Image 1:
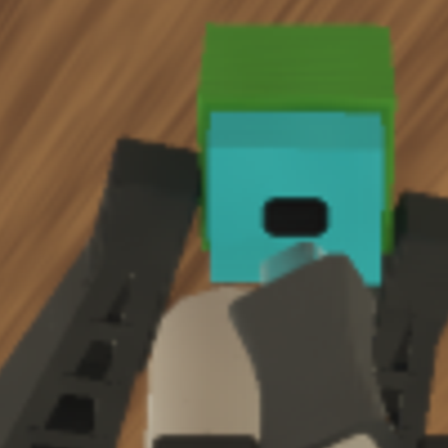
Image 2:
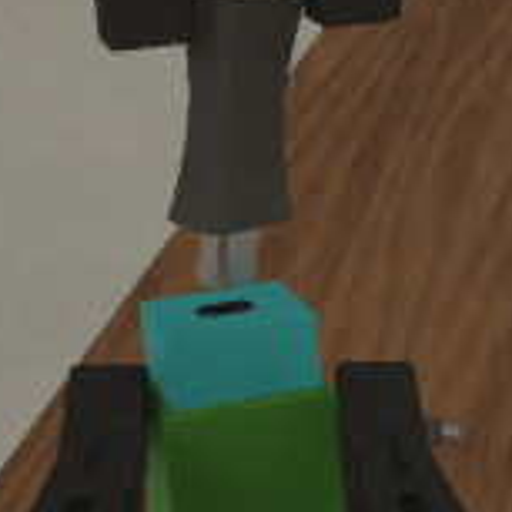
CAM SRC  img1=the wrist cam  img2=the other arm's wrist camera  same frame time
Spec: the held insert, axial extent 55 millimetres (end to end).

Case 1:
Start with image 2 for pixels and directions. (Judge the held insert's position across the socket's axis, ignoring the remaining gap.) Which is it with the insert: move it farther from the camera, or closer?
Move it farther from the camera, 3 mm.

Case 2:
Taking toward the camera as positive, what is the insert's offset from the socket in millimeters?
3 mm

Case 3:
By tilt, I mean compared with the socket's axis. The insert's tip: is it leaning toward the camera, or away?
away

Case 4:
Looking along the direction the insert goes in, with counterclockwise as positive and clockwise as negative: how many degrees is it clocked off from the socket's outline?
27°

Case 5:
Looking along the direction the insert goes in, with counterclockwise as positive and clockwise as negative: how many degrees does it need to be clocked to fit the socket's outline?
-27°

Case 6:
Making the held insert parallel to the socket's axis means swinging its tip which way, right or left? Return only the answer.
Right

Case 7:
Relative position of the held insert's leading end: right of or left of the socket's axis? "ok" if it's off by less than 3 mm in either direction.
ok

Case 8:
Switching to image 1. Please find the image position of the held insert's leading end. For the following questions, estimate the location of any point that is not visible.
x=293, y=265

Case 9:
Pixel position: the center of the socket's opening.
x=295, y=217

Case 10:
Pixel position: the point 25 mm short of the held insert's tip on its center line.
x=324, y=419

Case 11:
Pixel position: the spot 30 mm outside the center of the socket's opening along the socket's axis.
x=292, y=377

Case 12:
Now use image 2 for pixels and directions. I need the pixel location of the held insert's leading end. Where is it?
x=227, y=282

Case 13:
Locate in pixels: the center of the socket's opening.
x=225, y=308

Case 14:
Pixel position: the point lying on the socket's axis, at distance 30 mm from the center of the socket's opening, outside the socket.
x=201, y=53

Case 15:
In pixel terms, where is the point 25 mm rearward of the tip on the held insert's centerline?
x=238, y=65

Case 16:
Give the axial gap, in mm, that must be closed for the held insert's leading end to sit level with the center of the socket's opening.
4 mm

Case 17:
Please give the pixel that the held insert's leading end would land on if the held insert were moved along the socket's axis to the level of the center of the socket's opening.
x=230, y=316

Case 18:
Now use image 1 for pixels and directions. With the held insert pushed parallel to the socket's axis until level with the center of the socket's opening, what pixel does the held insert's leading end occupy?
x=294, y=245

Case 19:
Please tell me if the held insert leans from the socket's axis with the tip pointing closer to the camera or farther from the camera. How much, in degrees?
Closer, 4 degrees

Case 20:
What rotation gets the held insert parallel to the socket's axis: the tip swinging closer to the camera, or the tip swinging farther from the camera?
Farther
